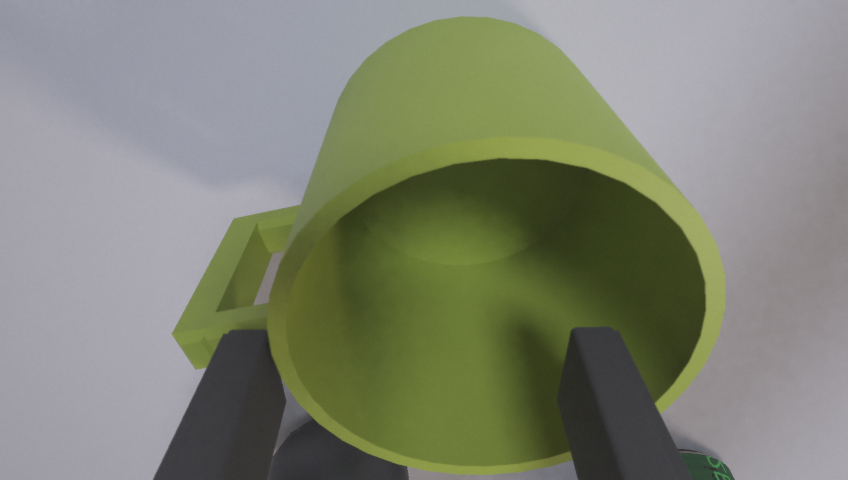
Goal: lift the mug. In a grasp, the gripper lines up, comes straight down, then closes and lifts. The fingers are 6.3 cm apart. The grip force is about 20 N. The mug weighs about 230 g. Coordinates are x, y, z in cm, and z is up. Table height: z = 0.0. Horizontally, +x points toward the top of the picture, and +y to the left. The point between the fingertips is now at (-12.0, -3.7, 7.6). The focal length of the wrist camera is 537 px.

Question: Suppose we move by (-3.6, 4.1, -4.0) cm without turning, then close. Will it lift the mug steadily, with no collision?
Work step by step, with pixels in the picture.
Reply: Open fingertips: (196, 350) and (392, 349)
Their height above the table: 3.6 cm
Way in: a finger hits the mug at (419, 467).
Answer: No

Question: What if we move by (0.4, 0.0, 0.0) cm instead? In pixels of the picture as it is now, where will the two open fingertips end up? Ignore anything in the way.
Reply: (277, 356) and (565, 353)

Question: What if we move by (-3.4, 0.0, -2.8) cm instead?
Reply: (316, 375) and (525, 373)

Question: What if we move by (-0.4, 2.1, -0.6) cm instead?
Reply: (196, 362) and (464, 360)
